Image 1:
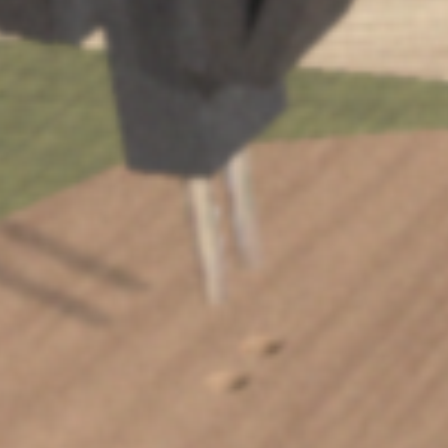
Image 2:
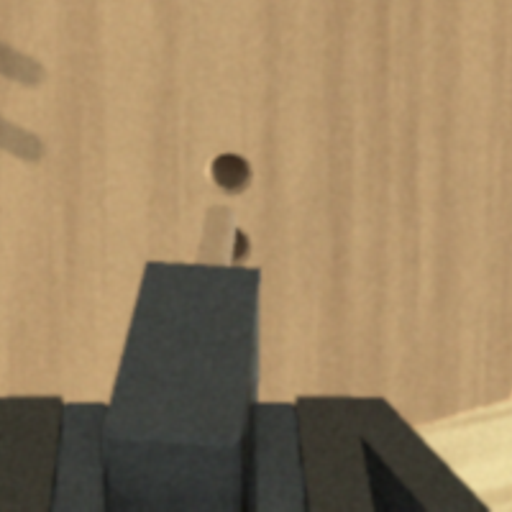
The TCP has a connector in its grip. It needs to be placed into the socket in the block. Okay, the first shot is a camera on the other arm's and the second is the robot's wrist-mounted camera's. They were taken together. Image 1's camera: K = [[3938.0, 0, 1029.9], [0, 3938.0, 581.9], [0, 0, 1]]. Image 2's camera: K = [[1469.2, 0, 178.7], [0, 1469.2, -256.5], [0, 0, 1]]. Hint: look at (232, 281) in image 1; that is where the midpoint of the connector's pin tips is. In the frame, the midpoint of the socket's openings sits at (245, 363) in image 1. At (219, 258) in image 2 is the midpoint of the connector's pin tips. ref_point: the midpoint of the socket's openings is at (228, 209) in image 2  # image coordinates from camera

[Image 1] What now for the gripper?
It's lined up and straight, so slide it straight in.
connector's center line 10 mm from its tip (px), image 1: (210, 144)
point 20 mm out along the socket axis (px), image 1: (200, 92)
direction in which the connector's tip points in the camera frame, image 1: [0.04, 0.85, 0.52]
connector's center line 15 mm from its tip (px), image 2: (193, 412)
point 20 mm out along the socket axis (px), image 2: (195, 399)
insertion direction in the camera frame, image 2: [0.12, -0.18, 0.98]
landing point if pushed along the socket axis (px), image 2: (228, 208)
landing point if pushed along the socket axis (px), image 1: (246, 362)
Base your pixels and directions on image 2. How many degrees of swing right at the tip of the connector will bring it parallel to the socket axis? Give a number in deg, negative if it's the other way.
0.1
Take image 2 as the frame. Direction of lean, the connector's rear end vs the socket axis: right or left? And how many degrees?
0.1° right
